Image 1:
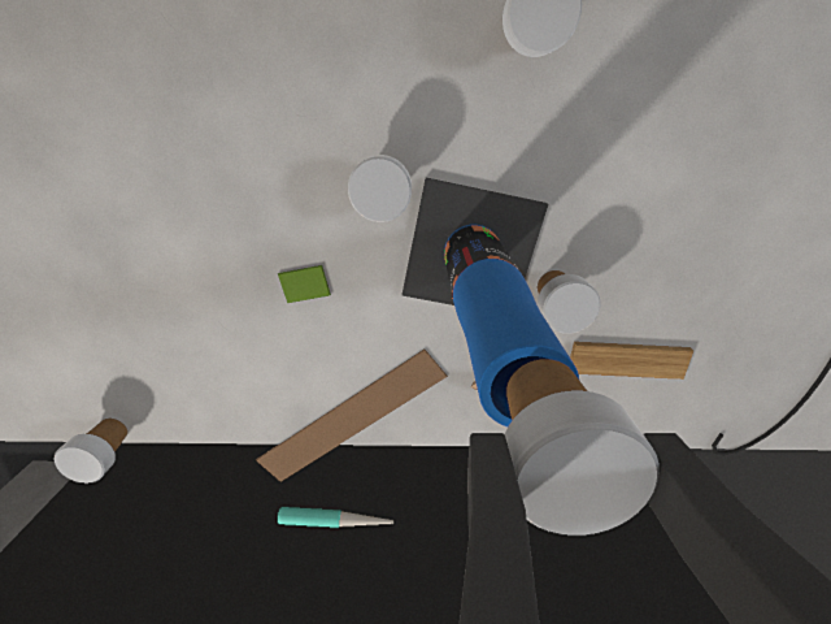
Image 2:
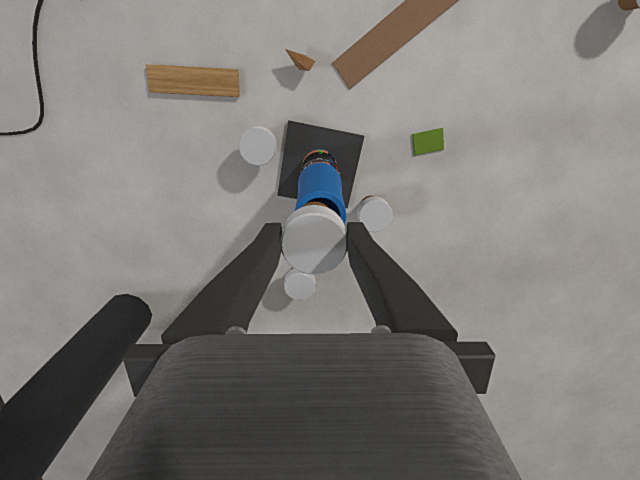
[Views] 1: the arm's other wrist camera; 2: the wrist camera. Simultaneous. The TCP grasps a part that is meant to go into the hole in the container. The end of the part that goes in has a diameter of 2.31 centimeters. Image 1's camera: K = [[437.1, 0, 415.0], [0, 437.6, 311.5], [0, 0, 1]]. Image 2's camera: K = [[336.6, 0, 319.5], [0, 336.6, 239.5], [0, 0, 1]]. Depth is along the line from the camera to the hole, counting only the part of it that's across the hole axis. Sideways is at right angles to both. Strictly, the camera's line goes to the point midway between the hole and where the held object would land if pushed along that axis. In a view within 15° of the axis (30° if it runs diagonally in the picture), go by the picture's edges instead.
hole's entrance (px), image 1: (529, 390)
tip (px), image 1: (541, 389)
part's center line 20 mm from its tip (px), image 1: (562, 434)
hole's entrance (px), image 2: (320, 216)
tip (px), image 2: (314, 219)
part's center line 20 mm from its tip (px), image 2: (314, 232)
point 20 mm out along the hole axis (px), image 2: (320, 229)
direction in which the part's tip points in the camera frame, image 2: [-0.01, -0.40, 0.92]
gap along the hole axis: 1.2 mm
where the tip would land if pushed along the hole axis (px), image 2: (314, 218)
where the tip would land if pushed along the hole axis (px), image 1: (540, 387)
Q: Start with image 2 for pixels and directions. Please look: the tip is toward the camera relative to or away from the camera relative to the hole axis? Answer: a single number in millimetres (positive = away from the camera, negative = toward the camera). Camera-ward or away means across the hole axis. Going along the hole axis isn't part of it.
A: 1.0
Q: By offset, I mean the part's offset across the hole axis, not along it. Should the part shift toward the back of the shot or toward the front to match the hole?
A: Toward the front
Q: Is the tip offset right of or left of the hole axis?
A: left
